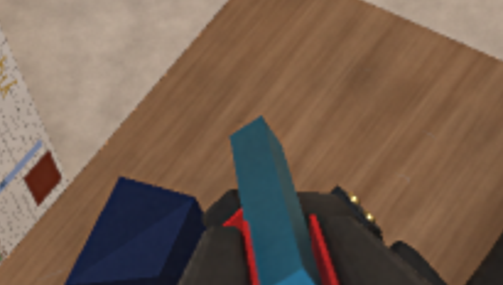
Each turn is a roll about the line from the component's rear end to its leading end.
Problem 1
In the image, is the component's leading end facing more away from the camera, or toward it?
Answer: Away
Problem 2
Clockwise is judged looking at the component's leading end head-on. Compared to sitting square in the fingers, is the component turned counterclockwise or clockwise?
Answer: Clockwise
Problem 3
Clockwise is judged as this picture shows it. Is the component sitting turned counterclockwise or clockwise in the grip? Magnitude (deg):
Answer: Counterclockwise, 29 degrees
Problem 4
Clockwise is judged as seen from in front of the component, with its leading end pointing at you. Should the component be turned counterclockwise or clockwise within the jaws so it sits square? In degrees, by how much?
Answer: Counterclockwise, 29 degrees
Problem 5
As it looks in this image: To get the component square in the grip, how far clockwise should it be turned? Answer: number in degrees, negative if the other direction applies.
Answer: 29
